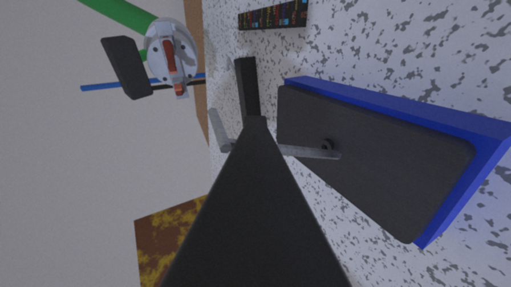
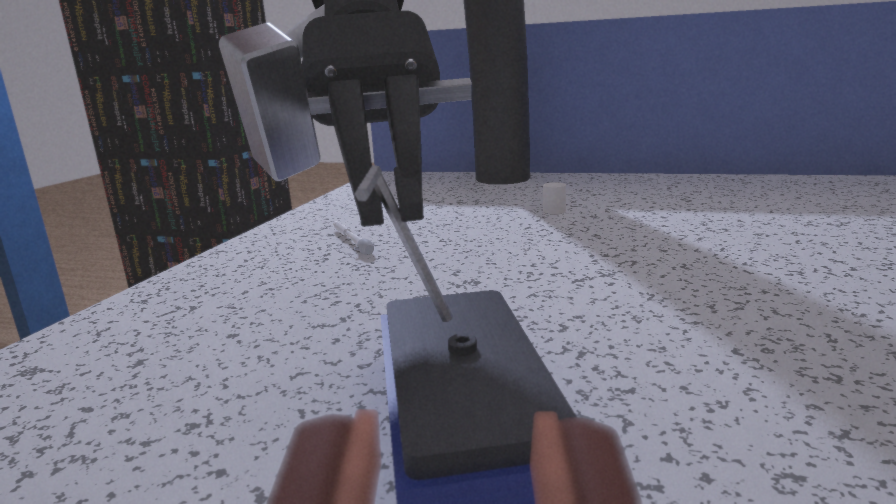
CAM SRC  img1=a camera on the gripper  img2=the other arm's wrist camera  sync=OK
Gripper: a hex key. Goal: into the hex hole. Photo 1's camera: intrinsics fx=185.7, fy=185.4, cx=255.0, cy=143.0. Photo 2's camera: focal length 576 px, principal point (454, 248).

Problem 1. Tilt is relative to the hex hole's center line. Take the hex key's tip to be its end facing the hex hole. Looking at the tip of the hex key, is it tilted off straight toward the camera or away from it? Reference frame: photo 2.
Away
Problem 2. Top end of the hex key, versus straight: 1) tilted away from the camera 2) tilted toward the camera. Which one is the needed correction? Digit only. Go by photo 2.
1
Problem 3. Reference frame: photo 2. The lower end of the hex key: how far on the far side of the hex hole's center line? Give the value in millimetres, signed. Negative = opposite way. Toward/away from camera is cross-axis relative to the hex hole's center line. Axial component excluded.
12
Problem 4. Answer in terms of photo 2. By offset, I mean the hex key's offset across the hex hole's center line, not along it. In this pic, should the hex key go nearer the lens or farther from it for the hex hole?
Nearer
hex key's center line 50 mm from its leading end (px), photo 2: (390, 206)
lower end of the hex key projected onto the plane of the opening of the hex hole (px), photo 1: (342, 153)
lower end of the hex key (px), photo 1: (338, 155)
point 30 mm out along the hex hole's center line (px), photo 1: (281, 163)
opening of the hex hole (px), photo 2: (462, 339)
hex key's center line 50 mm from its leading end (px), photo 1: (256, 147)
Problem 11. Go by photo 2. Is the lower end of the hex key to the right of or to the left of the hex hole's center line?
left
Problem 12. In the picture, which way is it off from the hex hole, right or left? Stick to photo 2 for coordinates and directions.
left
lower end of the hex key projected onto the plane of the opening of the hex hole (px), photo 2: (448, 326)
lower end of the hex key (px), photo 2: (448, 319)
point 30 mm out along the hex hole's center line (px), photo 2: (458, 262)
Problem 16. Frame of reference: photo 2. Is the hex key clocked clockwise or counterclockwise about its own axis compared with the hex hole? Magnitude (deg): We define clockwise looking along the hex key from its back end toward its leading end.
Unclear from this view: probably between 33° clockwise and 0°. I'd look again from closer, or from another side.
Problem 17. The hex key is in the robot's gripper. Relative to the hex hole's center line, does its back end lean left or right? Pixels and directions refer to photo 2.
left
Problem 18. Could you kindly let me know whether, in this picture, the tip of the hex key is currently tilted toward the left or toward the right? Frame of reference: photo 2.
The tip is tilted toward the right.
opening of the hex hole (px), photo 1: (324, 148)
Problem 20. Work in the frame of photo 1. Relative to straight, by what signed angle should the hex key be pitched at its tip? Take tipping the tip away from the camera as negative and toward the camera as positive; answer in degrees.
+14°
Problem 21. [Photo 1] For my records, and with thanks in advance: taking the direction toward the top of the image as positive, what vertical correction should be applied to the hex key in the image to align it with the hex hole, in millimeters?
+6 mm
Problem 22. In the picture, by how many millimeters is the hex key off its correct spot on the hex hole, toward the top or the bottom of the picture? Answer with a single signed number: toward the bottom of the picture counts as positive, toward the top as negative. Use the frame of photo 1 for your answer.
+6 mm
